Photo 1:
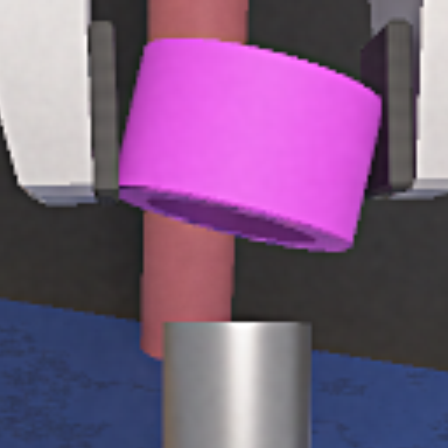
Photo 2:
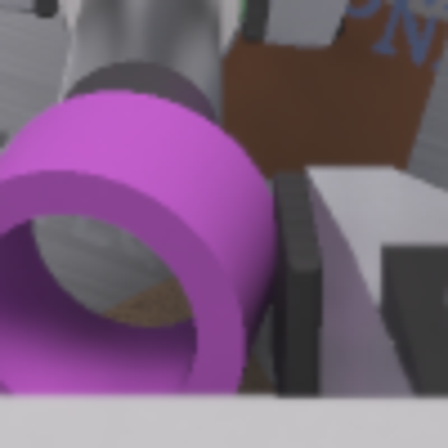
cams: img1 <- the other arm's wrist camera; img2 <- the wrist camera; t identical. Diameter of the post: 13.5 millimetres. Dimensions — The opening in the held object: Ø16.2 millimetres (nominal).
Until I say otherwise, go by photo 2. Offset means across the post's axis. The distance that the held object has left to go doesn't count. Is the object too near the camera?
No
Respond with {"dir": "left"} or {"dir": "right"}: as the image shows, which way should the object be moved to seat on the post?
{"dir": "left"}
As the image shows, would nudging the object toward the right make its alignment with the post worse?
Yes
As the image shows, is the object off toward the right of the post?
Yes
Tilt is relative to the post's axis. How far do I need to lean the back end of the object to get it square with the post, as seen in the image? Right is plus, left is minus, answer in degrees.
13°
